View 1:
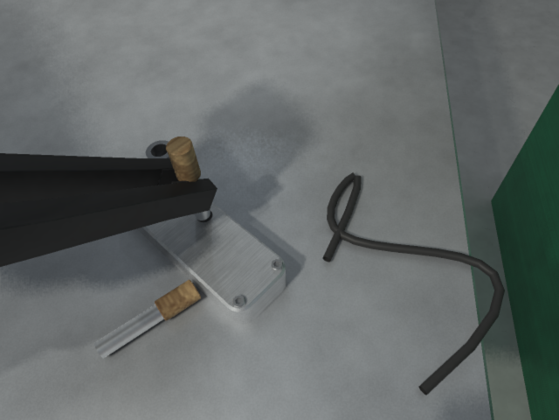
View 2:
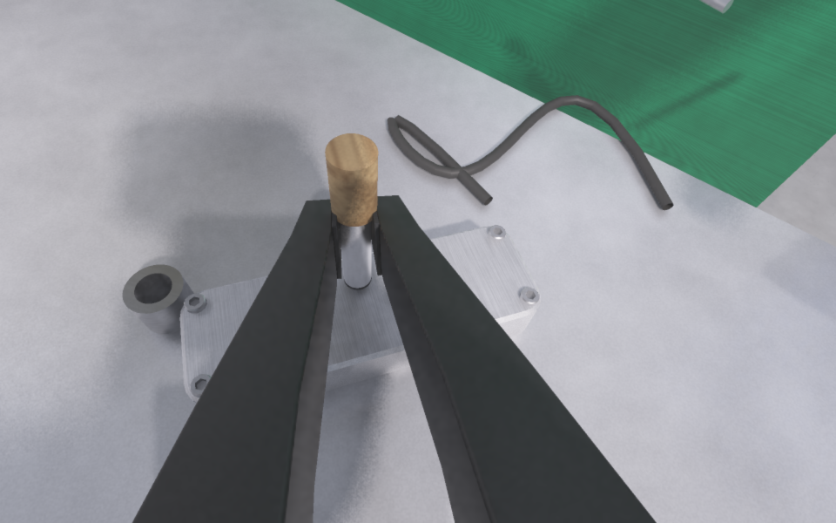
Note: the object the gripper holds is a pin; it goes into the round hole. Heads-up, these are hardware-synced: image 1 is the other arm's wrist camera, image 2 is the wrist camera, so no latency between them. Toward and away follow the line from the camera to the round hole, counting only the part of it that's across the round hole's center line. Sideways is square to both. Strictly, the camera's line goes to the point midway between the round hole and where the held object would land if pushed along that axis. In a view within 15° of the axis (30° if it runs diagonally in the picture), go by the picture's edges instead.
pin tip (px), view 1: (202, 213)
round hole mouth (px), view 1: (204, 215)
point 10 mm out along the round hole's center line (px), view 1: (201, 205)
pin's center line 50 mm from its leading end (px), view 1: (181, 153)
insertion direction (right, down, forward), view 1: [0.05, 0.58, 0.81]
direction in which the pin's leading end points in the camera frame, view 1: [0.05, 0.58, 0.82]
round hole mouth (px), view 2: (357, 277)
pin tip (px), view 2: (357, 276)
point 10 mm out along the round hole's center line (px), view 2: (356, 261)
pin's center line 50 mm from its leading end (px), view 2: (352, 168)
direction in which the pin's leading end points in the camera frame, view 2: [-0.09, 0.55, 0.83]
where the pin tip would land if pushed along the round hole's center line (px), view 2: (357, 280)
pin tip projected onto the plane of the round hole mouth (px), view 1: (203, 216)

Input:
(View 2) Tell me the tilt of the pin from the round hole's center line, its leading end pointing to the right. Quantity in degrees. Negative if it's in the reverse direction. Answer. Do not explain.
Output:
-1

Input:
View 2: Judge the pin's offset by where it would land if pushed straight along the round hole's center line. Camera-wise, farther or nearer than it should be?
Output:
Nearer

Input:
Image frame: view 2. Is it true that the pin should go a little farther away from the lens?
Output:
Yes
